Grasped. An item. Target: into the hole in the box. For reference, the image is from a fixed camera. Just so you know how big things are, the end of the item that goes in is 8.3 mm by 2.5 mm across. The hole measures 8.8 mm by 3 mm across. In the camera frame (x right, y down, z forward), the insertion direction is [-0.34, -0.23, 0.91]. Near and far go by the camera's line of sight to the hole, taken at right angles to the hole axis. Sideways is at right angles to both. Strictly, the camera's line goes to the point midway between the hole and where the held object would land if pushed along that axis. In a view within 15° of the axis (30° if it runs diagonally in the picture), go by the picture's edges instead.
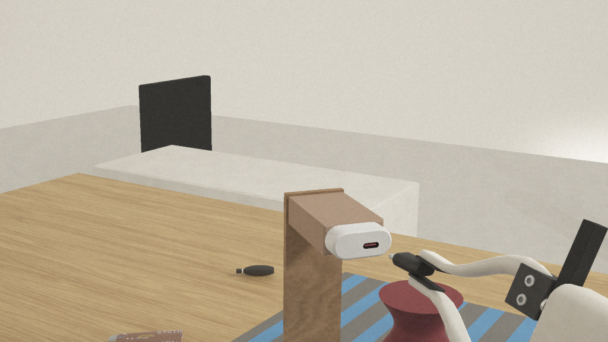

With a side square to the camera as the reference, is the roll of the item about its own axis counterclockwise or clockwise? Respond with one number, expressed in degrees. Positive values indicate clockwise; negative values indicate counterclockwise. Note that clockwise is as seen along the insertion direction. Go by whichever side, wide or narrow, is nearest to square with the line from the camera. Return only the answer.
-28
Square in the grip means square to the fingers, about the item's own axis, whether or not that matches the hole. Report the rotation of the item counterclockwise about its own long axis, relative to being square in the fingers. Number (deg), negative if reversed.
+21
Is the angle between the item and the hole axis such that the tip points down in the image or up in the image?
down
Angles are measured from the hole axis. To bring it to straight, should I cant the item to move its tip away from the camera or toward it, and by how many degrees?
Tip toward the camera, 6°
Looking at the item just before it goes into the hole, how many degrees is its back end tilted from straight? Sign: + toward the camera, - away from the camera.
+6°
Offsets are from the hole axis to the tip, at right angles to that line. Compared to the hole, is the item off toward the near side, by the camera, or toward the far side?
Toward the far side, 7 mm.
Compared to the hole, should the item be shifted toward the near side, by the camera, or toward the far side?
Toward the near side, 7 mm.
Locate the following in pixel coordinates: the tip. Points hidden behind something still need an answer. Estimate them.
[395, 255]
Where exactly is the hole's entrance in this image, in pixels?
[371, 245]
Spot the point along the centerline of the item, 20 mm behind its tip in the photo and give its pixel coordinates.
[414, 264]
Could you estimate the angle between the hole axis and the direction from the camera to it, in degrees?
32
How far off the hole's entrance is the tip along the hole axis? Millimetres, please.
13 mm
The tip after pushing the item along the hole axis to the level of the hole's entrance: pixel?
[384, 247]
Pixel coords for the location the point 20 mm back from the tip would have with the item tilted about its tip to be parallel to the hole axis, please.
[414, 269]
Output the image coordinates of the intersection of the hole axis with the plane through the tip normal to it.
[382, 253]
